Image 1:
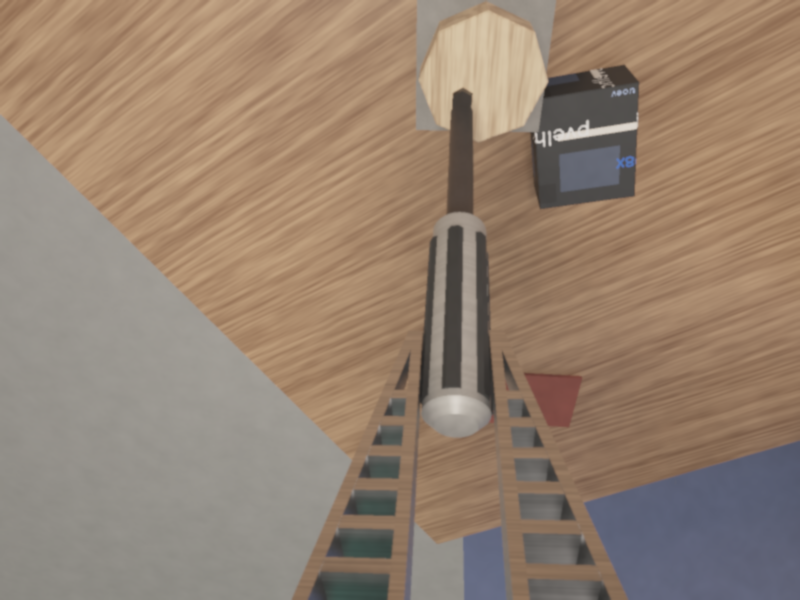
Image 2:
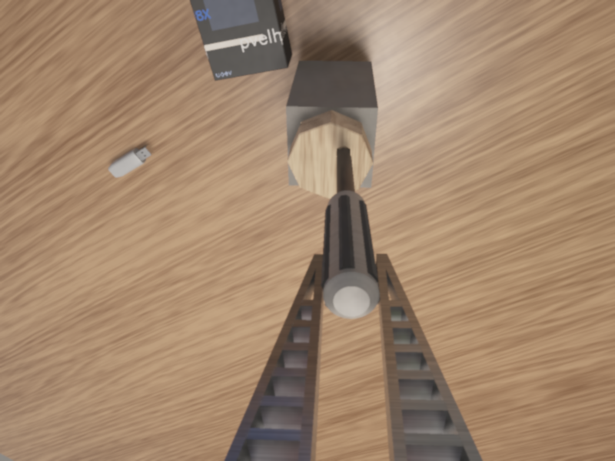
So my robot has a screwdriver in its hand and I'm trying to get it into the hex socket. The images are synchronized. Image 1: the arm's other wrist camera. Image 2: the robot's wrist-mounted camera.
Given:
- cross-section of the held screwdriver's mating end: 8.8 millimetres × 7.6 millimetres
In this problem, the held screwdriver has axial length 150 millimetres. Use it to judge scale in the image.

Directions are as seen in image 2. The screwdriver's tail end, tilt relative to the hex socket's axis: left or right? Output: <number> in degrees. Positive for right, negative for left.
+1
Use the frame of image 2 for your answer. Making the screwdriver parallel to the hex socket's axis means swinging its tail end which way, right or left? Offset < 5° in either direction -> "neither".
neither
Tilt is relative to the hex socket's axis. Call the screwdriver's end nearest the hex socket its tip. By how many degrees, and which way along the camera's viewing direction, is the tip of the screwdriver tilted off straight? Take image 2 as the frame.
11° away from the camera
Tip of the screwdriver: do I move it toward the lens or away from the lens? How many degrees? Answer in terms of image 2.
Toward the lens, 11°
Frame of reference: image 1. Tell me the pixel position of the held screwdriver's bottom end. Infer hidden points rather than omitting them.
[462, 100]
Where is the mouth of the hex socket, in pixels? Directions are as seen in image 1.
[462, 98]
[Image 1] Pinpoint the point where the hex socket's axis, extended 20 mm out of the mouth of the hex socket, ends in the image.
[463, 116]
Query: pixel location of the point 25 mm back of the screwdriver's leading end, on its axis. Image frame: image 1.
[461, 134]
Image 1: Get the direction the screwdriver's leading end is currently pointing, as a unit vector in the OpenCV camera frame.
[0.08, -0.73, 0.67]
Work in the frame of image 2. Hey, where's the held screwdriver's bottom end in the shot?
[343, 153]
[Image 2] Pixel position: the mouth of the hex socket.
[343, 152]
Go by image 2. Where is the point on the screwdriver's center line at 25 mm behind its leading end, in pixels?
[344, 167]
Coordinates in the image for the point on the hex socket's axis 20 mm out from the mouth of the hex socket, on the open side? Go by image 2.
[343, 169]
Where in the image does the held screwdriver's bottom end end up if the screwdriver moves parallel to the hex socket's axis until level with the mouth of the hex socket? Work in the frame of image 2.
[343, 152]
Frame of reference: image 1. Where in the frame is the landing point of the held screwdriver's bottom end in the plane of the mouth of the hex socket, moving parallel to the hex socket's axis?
[461, 98]
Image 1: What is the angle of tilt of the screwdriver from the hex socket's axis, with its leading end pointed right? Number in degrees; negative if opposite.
+2
